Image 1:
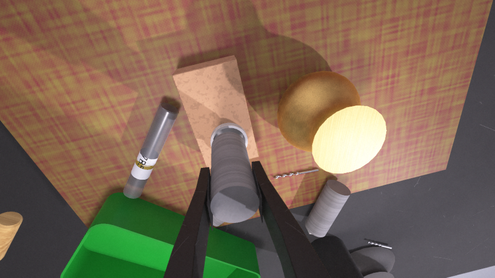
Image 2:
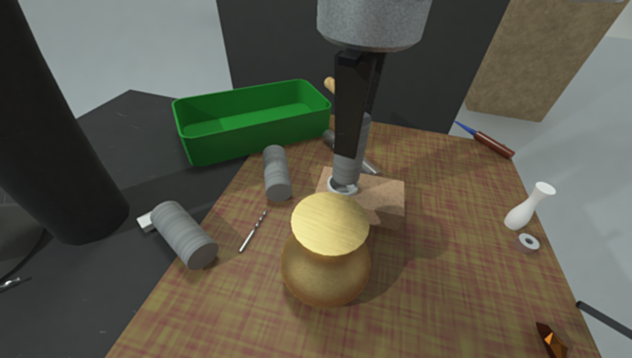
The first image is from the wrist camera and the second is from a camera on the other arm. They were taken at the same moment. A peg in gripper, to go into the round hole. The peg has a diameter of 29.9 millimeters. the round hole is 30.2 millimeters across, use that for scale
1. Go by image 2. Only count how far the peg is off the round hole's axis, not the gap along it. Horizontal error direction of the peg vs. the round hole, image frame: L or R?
R

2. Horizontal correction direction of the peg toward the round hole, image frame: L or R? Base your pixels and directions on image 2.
L

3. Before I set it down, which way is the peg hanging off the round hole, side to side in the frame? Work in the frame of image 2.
Right
